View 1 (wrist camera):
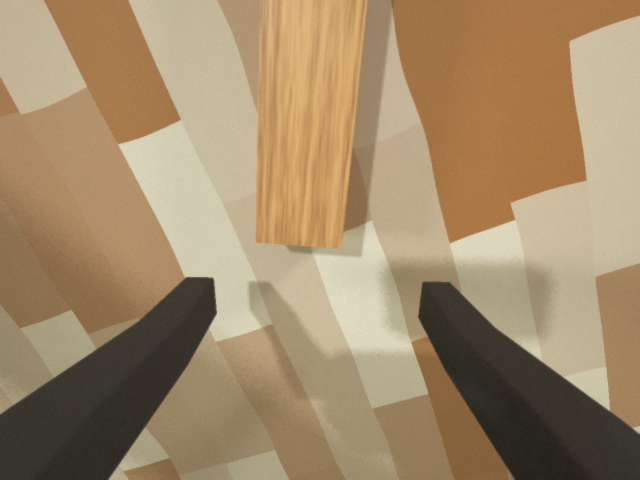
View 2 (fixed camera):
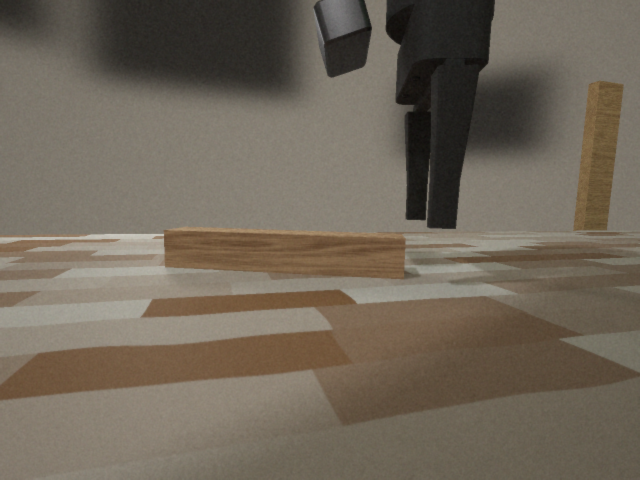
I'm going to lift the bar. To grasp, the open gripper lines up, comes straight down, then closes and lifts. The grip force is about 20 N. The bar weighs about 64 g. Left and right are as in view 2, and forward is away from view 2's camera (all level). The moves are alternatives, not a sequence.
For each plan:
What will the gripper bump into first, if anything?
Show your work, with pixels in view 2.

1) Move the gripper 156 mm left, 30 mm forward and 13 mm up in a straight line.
Path of the gripper's tip: (426, 223) to (198, 197)
Height above the table: 33 mm to 46 mm
Nothing is in the way.
Answer: Nothing

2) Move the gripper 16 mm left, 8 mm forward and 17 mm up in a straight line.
Path of the gripper's tip: (426, 223) to (399, 196)
Height above the table: 33 mm to 50 mm
Nothing is in the way.
Answer: Nothing
